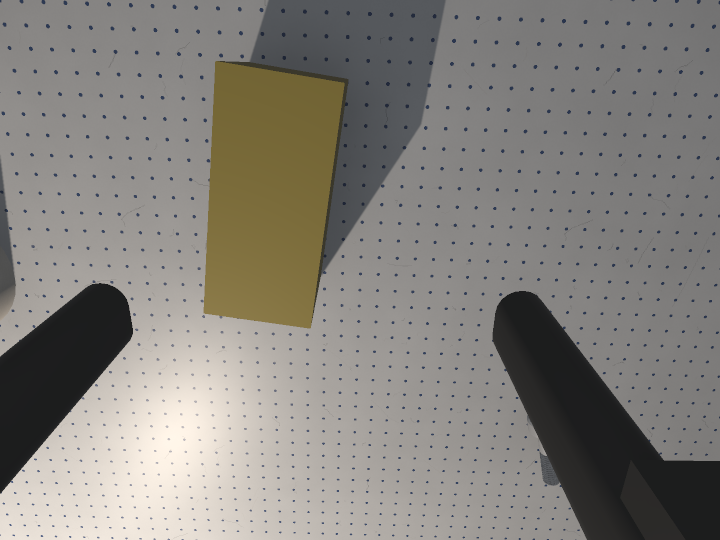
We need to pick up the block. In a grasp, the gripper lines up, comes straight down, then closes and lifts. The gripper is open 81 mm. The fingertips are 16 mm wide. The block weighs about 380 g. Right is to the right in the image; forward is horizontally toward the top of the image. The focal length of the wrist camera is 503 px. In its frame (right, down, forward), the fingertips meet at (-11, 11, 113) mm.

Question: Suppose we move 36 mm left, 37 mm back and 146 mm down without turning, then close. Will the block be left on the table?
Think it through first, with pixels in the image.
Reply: Open fingertips: (194, 250) and (349, 253)
Their height above the table: 44 mm
Way in: clear.
The fingers overlap it by 24 mm from their tips.
Width at the pads: 54 mm
Once gripped, the pads press on it about 5° from head-on.
Weight: about 380 g
Center of mass: (279, 191), 30 mm horizontally from the middle of where it's gripped
The pads can hold that.
Answer: No.

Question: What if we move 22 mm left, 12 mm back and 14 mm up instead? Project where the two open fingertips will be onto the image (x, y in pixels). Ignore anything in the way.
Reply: (7, 396) and (395, 402)

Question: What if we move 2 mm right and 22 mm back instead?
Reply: (154, 394) and (490, 400)
